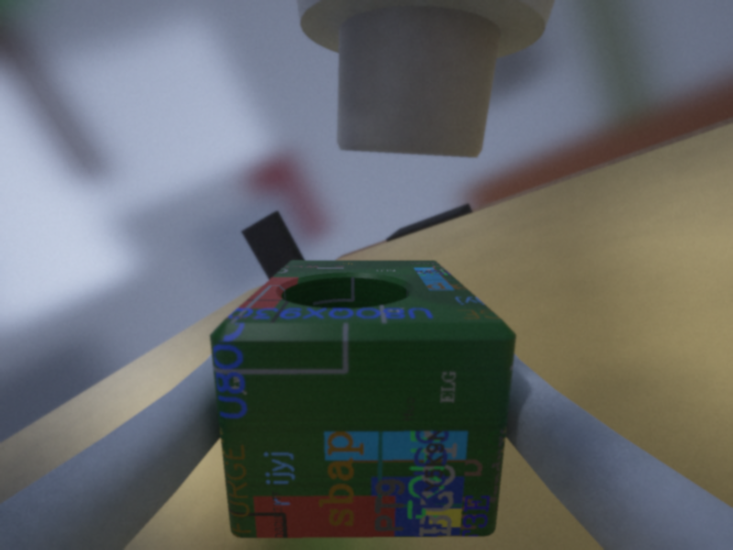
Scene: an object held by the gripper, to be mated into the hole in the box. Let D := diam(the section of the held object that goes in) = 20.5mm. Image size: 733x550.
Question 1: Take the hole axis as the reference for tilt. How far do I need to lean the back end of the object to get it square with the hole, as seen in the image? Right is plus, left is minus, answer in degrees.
-3°
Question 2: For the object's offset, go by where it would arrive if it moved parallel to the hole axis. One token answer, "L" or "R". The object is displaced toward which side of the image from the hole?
R
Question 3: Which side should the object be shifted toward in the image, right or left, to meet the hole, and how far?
Left, 10 mm
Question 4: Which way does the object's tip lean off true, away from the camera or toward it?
Away
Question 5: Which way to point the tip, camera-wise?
Toward the camera.
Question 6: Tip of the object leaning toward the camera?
No
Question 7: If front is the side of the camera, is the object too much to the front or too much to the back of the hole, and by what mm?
Too much to the front, 6 mm.
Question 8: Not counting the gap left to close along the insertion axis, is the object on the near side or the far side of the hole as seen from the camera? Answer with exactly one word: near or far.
near
